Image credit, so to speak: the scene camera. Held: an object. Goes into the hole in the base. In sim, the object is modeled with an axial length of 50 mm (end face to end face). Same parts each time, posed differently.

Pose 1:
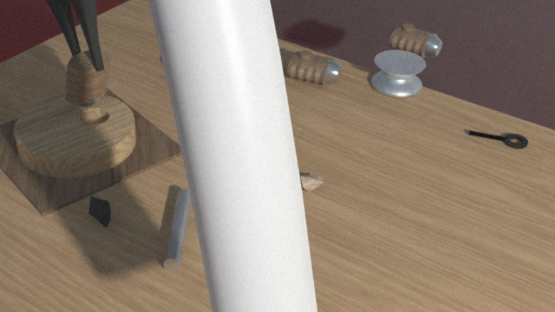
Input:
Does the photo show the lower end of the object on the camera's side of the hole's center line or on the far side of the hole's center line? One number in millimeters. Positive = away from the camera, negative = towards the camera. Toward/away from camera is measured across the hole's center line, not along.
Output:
+12
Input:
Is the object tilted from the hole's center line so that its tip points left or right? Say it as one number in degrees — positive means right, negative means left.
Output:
-9.0
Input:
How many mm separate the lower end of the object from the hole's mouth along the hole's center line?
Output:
10 mm

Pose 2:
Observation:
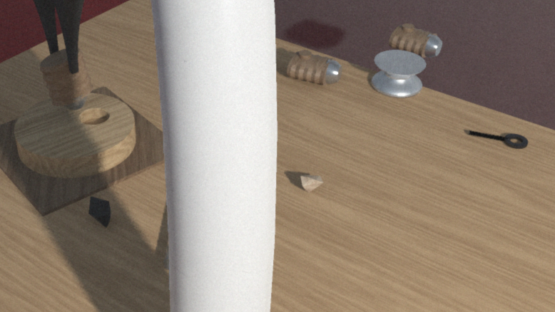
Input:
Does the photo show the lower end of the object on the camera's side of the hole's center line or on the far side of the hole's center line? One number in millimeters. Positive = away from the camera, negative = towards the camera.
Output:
+9
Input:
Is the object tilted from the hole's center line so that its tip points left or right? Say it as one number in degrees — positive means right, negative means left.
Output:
+8.5
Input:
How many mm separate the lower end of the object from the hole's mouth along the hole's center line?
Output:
9 mm

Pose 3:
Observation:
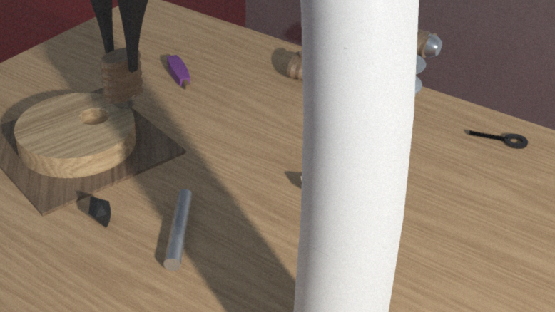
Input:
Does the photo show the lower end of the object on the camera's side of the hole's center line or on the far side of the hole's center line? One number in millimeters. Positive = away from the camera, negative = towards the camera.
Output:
+6
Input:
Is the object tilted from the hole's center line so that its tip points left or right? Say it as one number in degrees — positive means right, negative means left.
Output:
+0.1
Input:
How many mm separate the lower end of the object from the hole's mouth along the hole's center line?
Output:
5 mm

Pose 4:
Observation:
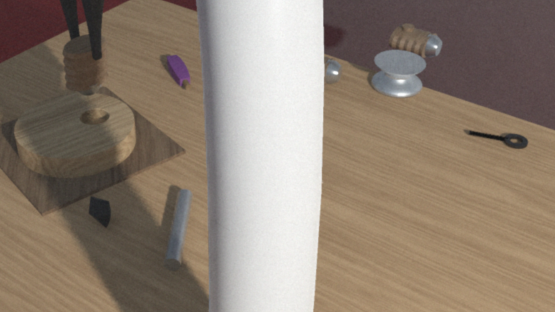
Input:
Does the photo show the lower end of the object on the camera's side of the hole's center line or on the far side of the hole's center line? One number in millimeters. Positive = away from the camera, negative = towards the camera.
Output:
+4
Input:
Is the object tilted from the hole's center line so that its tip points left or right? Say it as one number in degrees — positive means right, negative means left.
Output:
-2.6
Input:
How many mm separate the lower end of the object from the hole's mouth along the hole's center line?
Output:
26 mm

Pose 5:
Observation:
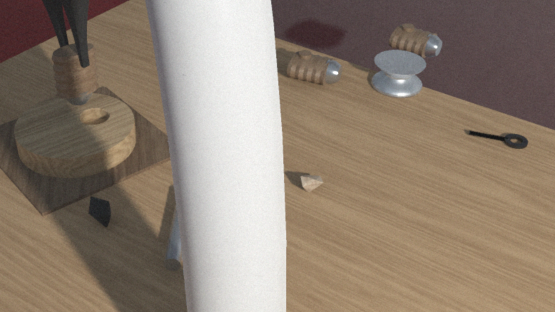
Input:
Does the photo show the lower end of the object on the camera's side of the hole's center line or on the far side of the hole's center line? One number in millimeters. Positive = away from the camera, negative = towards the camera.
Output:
+7
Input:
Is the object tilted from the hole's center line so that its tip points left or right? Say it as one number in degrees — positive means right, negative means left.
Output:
-1.7
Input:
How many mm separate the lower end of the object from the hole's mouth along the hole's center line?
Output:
13 mm

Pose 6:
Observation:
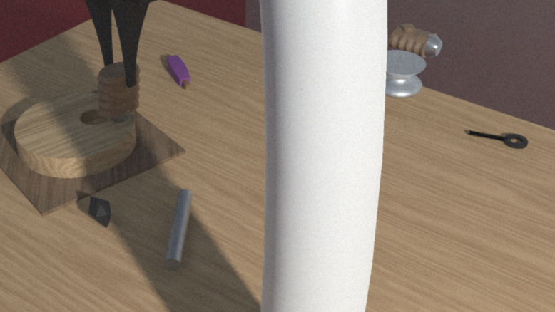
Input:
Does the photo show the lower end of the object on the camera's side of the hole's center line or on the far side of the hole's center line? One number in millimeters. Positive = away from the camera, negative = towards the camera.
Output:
-7
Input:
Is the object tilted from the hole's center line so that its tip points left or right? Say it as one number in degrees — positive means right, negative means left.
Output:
-5.3
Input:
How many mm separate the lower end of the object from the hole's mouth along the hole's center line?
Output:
1 mm

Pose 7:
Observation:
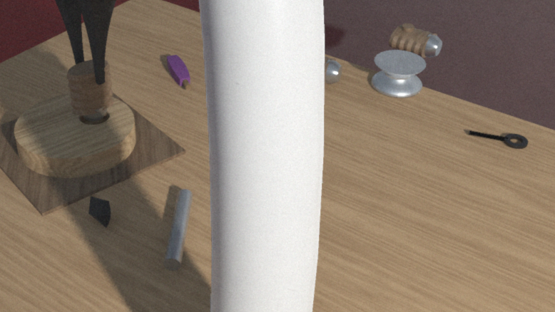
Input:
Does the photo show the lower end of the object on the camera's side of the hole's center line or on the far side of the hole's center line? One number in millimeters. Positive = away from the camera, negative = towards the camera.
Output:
0
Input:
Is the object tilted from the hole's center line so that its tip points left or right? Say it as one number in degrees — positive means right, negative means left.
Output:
0.0
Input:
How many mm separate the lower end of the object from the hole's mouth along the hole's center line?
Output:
0 mm

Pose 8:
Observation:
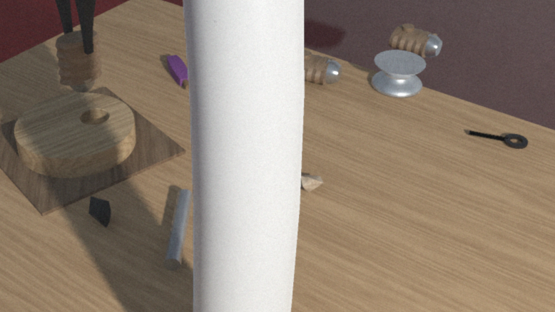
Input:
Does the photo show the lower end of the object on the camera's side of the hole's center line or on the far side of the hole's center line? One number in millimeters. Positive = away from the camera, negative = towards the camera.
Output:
+14
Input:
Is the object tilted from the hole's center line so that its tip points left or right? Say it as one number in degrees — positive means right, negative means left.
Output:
-1.5
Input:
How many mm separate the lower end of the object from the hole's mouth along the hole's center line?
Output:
22 mm
